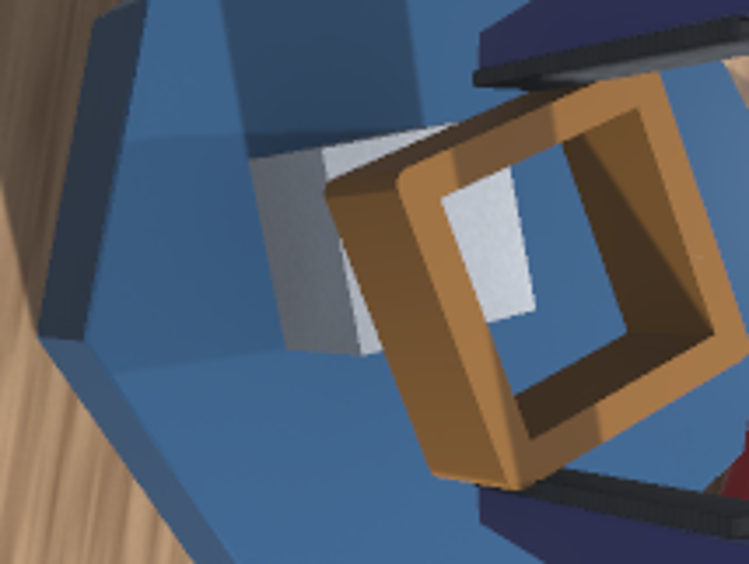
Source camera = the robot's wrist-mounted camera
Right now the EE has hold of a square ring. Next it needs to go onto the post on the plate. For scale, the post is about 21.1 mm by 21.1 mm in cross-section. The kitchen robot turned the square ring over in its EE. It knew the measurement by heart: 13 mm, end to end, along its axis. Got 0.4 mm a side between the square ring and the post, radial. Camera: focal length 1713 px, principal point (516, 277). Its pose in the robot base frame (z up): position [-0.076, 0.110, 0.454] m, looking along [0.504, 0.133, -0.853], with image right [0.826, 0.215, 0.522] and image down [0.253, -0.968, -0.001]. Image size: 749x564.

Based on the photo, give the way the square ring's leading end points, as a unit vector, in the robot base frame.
[-0.03, -0.02, -1.00]
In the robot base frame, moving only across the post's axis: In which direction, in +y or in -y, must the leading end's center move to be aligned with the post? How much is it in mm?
+y, 5.0 mm
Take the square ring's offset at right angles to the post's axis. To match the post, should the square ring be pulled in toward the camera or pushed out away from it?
Pushed out
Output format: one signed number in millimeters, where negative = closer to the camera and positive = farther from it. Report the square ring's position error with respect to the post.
-3.5
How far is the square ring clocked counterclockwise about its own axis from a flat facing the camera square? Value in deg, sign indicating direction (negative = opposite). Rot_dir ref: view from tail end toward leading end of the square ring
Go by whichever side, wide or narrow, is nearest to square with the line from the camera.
22
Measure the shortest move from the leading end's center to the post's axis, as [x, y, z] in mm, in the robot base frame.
[2.2, 5.0, 0.0]
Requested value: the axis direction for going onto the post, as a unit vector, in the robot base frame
[0.00, 0.00, -1.00]
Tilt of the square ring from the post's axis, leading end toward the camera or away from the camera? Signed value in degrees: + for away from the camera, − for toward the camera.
-2
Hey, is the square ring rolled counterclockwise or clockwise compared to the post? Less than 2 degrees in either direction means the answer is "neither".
Counterclockwise
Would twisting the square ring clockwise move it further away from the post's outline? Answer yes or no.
No
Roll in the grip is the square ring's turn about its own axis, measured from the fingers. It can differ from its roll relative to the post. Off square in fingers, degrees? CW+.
-23°
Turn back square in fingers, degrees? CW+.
+23°
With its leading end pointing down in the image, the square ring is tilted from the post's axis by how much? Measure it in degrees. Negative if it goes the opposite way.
1
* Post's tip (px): (432, 232)
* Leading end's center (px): (502, 272)
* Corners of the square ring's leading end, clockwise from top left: (317, 184), (568, 73), (664, 350), (432, 482)
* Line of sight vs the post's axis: 29 degrees
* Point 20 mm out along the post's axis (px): (535, 227)
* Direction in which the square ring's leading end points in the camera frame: [-0.55, 0.01, 0.84]
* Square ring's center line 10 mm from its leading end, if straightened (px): (561, 272)
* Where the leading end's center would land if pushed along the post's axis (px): (403, 273)
